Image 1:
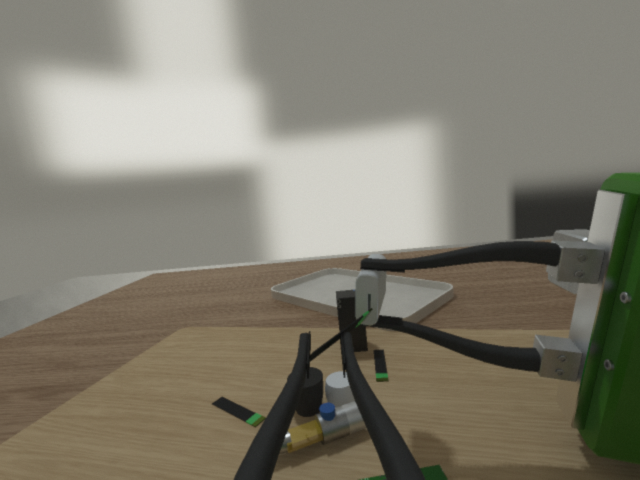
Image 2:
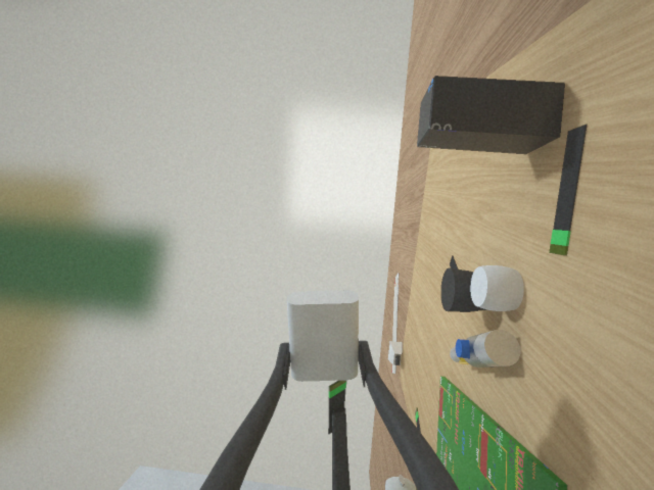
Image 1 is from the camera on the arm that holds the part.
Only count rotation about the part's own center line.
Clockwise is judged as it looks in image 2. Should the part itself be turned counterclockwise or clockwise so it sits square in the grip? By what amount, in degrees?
Clockwise, 32°
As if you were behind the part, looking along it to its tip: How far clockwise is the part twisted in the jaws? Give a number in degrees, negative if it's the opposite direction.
32
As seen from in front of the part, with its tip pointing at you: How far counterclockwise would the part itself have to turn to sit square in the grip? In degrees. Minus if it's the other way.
-32
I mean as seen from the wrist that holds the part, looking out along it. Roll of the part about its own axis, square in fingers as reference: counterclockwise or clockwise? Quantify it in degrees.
Clockwise, 32°
